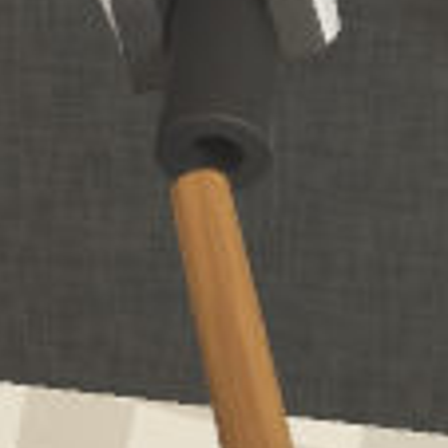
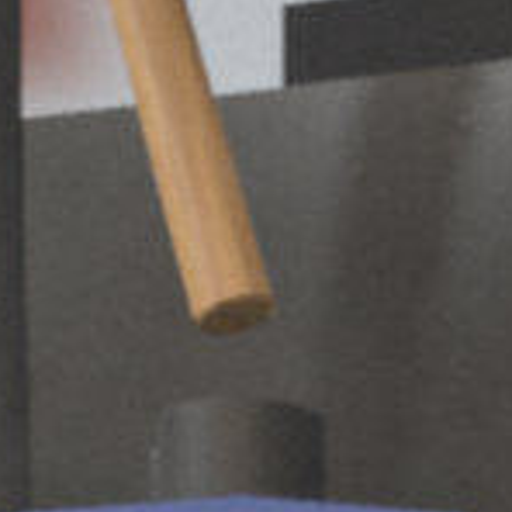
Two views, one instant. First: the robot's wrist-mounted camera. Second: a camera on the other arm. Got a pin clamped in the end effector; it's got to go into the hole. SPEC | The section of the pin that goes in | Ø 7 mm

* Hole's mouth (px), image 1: (213, 157)
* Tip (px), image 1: (198, 188)
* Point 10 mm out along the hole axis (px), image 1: (205, 222)
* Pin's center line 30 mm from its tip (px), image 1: (250, 420)
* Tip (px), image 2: (236, 317)
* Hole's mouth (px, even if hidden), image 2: (241, 420)
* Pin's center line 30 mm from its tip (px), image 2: (155, 30)
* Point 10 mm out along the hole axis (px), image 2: (241, 311)
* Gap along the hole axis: 8.0 mm
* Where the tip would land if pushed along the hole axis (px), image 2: (235, 407)
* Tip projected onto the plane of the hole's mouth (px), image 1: (205, 136)
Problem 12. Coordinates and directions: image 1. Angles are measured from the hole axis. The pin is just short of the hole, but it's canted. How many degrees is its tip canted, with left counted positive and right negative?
+15°
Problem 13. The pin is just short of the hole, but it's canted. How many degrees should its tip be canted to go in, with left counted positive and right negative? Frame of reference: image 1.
-15°
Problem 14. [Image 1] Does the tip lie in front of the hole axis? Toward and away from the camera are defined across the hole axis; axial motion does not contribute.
Yes
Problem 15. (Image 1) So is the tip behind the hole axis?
No
